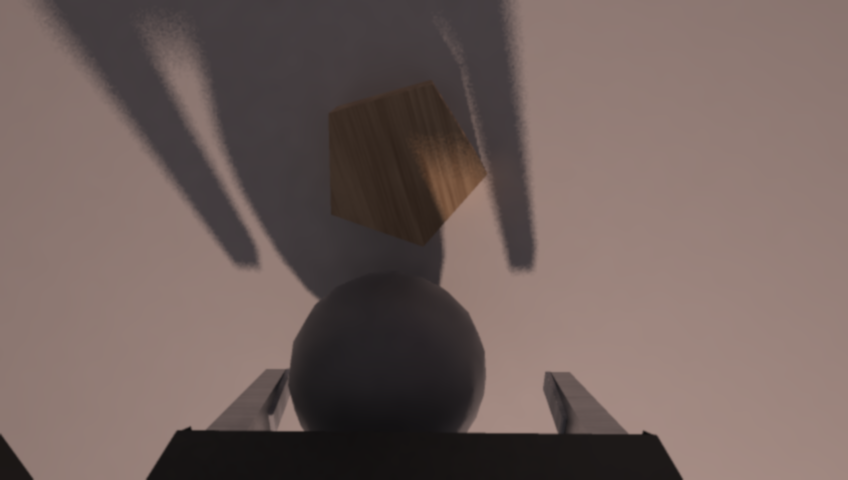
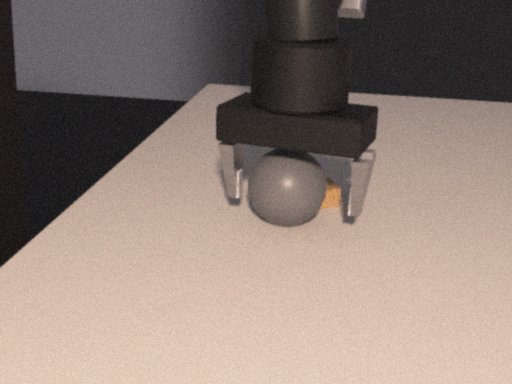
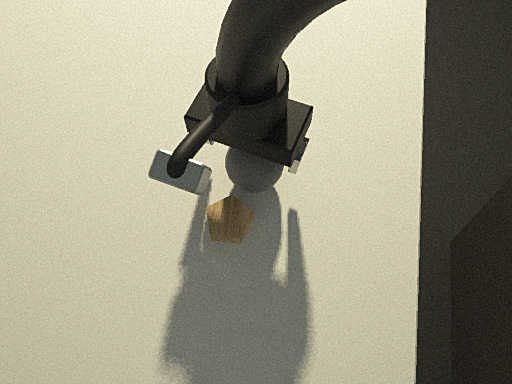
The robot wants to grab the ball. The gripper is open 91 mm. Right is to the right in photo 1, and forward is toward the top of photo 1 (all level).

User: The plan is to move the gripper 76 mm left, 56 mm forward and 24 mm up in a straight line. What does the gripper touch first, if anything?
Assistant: The ball
